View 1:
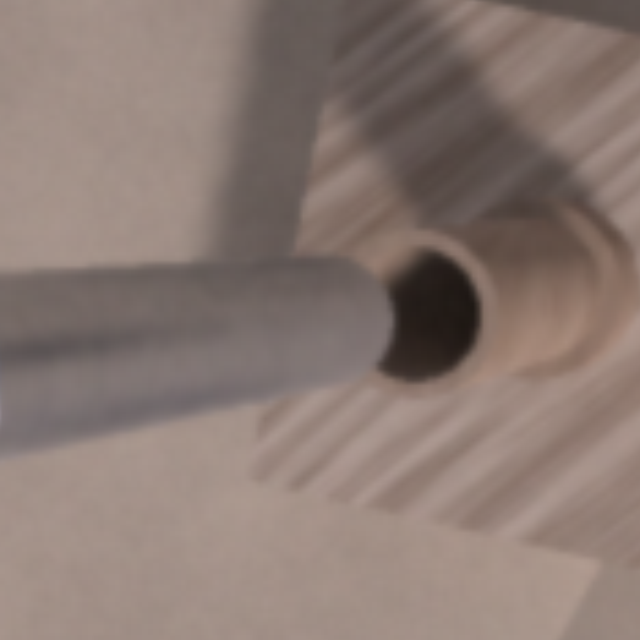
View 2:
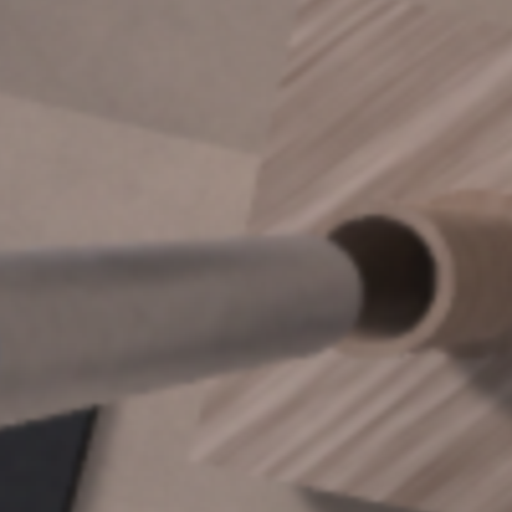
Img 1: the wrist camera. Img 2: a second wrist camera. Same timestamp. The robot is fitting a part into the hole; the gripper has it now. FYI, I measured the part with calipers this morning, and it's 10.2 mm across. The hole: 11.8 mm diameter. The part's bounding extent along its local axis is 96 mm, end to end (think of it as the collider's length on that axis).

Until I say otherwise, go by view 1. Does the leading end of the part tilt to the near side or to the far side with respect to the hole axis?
Far side
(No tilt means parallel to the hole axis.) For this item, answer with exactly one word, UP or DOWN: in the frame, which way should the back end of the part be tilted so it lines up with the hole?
DOWN
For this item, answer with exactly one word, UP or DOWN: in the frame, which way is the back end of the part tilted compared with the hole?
UP
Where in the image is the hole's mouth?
(414, 314)
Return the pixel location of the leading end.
(333, 319)
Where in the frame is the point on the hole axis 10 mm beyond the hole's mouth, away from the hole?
(353, 326)
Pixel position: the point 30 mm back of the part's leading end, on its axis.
(65, 356)
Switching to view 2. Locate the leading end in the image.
(305, 294)
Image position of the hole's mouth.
(373, 279)
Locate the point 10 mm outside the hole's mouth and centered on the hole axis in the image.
(322, 282)
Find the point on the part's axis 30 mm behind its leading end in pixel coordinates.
(58, 328)
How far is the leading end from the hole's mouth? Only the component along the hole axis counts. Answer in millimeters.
13.0 mm
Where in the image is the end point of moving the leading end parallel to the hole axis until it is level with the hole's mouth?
(373, 288)
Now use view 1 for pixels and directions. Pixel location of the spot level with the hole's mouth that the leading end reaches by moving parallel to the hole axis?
(414, 304)
